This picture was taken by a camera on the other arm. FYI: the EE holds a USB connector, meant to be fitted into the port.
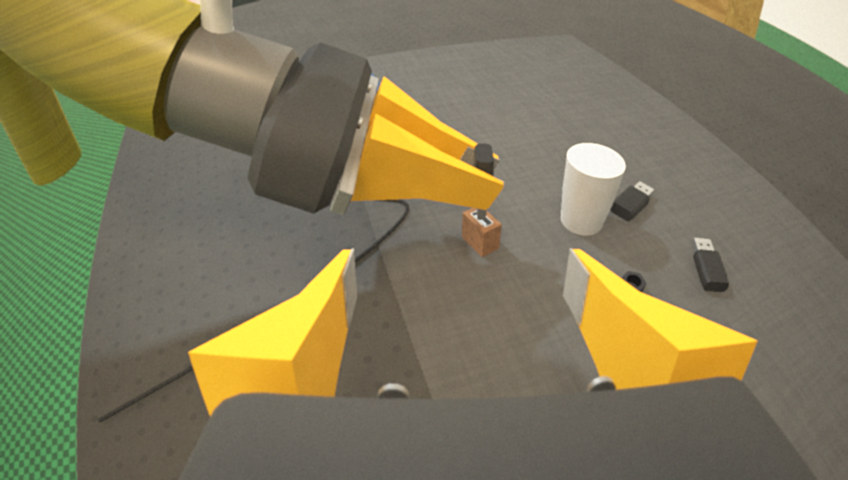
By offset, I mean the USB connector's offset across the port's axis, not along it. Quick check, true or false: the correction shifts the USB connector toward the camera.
False
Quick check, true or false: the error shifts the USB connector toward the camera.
True
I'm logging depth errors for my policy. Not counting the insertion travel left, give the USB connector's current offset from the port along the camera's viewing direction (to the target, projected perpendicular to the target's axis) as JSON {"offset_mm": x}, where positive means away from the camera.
{"offset_mm": -4.5}
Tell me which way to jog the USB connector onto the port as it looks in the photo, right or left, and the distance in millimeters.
Right, 0.8 millimeters
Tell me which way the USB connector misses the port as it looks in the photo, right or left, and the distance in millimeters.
Left, 0.8 millimeters
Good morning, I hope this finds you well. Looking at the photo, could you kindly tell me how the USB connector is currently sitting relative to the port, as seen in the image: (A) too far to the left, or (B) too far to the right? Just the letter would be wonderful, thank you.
A
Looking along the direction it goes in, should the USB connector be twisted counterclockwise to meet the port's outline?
Yes.
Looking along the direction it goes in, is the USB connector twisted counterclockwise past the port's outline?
No.
